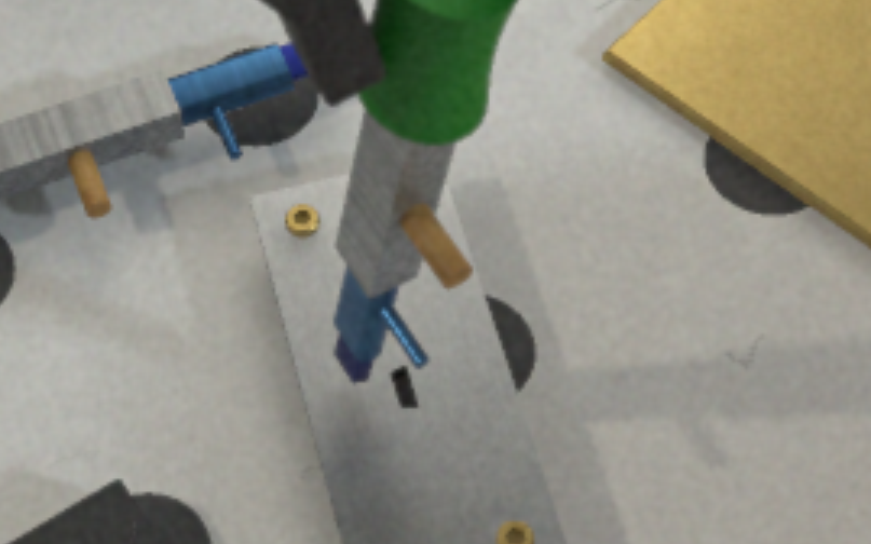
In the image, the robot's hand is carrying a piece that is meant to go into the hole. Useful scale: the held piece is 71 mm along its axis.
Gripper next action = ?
Swing the piece's upper end 9 degrees to the left and 2 degrees toward the viewer, pivoting on its tip. Roll it 17 degrees clockwise, as seen from its upper end. Shift the piece 0.6 cm to the right and 0.1 cm toward the viewer. Then guide it straight in.
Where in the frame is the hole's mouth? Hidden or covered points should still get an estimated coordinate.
x=403, y=388
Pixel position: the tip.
x=350, y=365
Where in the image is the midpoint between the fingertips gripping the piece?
x=440, y=12
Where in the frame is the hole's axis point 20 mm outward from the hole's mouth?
x=402, y=305
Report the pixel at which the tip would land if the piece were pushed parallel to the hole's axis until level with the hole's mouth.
x=351, y=385
